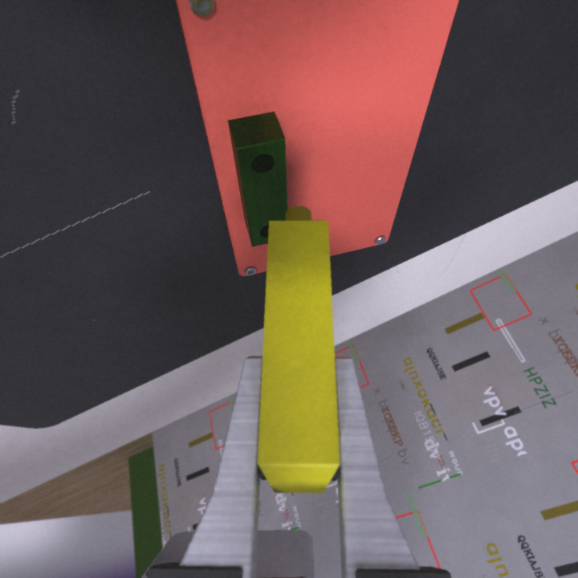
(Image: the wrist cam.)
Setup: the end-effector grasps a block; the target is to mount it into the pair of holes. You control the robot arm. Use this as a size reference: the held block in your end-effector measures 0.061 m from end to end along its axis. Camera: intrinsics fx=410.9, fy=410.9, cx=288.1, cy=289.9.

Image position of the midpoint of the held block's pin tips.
[298, 249]
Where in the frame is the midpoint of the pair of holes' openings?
[266, 200]
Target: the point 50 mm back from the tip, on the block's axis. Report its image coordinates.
[298, 427]
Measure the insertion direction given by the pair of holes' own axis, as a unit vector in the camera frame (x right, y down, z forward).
[-0.26, -0.82, 0.51]
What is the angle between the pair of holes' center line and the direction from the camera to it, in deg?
47 degrees
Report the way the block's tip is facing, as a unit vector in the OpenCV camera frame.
[0.01, -0.86, 0.51]
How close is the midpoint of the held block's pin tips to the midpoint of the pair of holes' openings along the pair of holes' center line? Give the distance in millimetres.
27.5 mm
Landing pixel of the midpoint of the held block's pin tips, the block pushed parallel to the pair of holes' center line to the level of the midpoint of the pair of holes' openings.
[275, 184]
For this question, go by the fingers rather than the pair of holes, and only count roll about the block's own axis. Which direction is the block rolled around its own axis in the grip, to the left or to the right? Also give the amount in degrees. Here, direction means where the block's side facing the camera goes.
0 degrees
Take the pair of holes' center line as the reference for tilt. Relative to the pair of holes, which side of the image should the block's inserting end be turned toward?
Left
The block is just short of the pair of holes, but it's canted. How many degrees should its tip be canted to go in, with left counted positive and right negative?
+16°
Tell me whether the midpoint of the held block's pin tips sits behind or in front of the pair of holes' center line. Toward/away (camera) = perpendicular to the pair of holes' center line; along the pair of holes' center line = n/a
in front
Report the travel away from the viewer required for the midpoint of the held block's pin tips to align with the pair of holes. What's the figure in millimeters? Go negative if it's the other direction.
5.8
